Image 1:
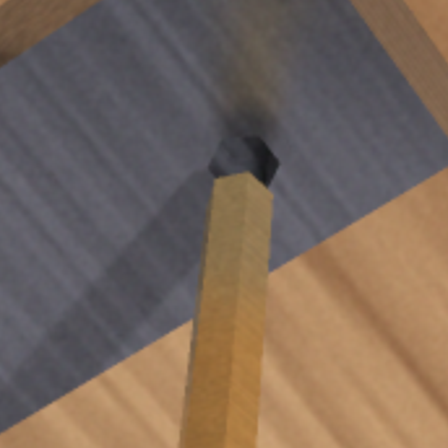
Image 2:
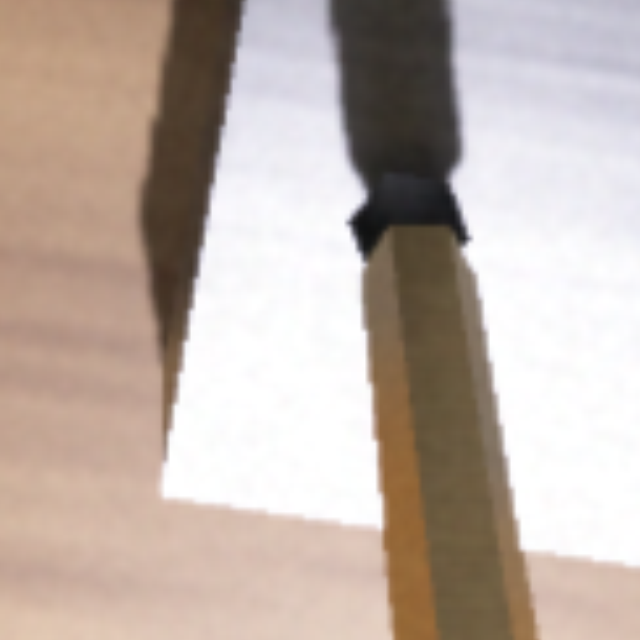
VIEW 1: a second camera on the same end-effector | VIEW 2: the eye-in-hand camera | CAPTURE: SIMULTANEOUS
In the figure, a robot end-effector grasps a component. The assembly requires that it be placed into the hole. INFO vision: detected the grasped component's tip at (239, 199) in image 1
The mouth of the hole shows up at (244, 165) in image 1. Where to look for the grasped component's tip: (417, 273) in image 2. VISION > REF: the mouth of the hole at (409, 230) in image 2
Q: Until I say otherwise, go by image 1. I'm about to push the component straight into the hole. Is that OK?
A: Not yet. Twist the component 9 degrees clockwise, as seen from its rear end. Then guide it straight in.
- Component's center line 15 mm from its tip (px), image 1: (228, 324)
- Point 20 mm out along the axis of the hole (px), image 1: (229, 326)
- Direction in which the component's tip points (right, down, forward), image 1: [0.01, -0.62, 0.79]
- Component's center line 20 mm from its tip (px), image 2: (445, 487)
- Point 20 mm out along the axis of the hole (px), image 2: (438, 436)
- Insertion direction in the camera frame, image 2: [0.00, -0.48, 0.88]
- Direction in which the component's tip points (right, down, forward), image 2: [0.00, -0.47, 0.88]
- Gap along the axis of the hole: 4.7 mm
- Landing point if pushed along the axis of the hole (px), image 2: (411, 229)
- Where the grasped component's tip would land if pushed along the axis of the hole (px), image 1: (243, 165)
